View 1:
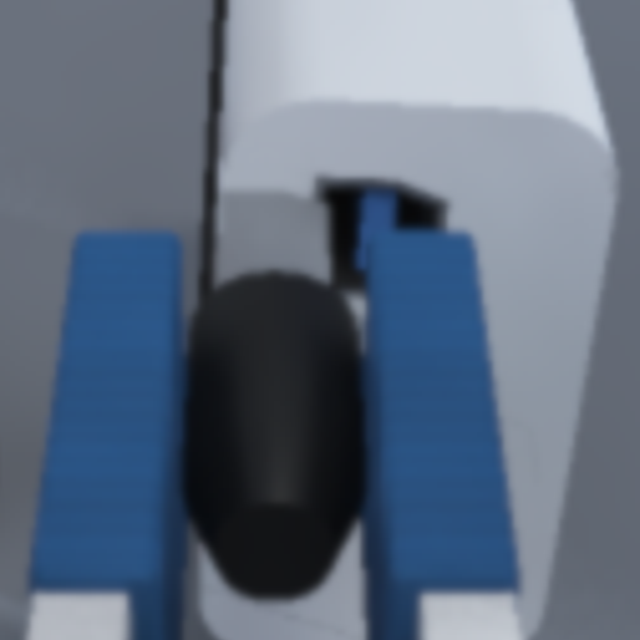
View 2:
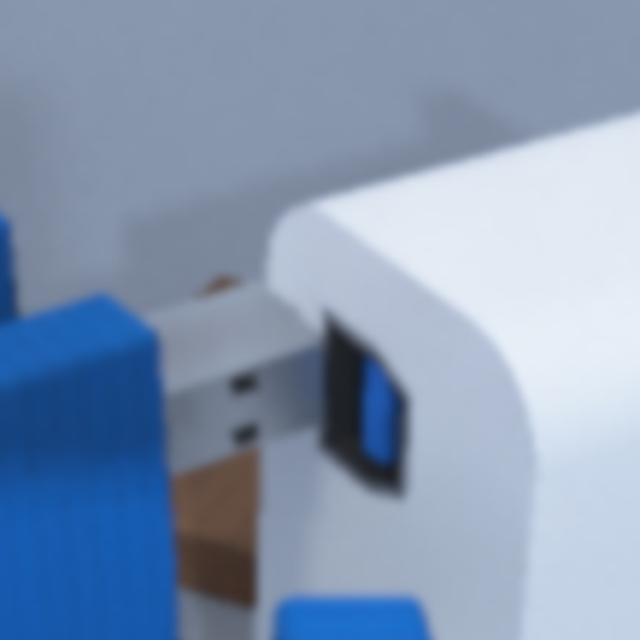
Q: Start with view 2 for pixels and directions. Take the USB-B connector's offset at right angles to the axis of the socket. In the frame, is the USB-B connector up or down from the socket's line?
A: It's up from the line in the frame.
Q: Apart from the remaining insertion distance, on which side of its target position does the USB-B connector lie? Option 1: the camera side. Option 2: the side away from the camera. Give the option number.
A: 2
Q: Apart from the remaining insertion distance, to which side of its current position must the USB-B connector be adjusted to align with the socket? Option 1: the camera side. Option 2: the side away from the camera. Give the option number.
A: 1
